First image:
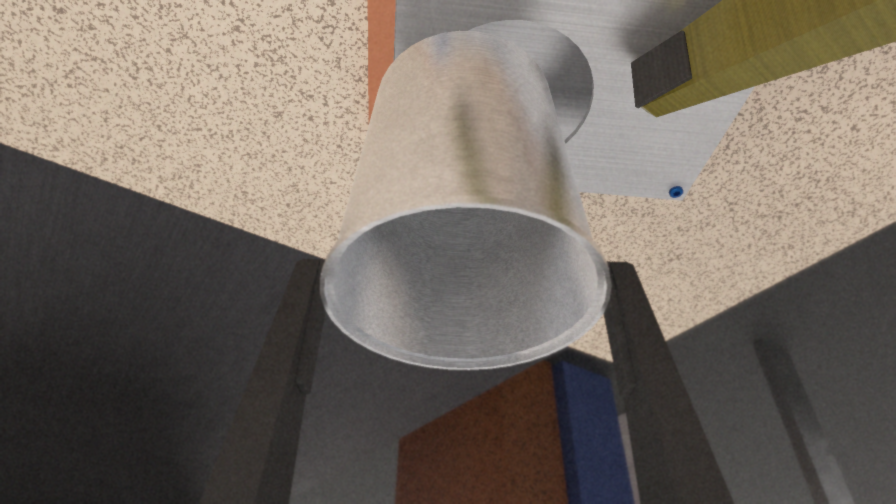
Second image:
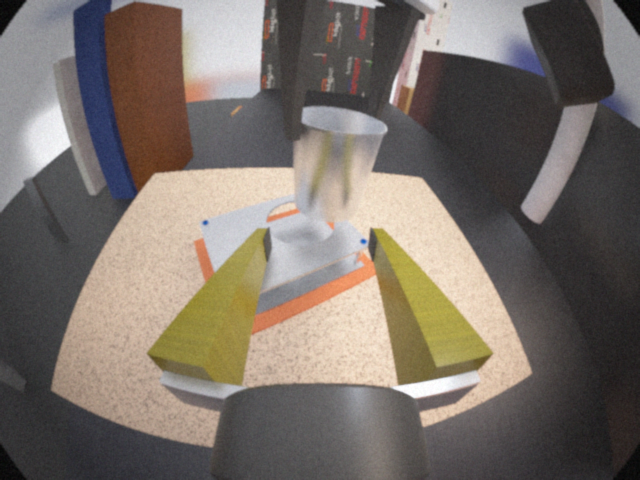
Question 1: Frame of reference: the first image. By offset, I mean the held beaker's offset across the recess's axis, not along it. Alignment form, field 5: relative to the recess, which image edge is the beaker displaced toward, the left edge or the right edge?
Left edge

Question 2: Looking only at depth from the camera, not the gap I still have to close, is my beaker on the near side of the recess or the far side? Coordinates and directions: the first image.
It's on the near side.

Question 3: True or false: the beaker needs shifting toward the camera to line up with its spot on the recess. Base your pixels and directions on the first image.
False

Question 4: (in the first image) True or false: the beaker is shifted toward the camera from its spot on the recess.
True
